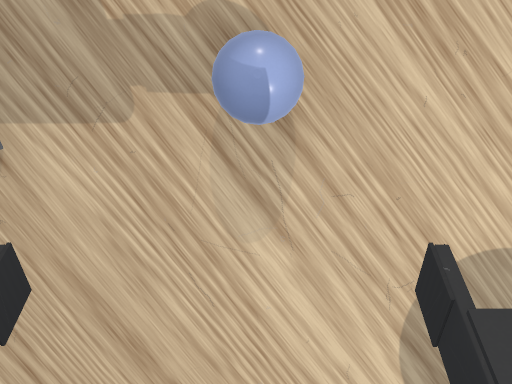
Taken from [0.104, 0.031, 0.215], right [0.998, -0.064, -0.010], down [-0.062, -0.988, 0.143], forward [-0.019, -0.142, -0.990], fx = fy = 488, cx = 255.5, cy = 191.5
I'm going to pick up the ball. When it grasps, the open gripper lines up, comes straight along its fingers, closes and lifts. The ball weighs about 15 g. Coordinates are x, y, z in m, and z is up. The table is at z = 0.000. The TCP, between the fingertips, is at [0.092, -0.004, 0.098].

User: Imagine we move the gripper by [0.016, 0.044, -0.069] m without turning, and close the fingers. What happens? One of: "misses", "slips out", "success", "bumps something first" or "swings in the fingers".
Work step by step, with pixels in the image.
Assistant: Open fingertips: [137, 98] and [401, 97]
Their height above the table: 0.029 m
Way in: clear.
The fingers overlap it by 0.005 m from their tips.
They meet a corner or a slope.
That's too steep for friction to hold.
Answer: slips out
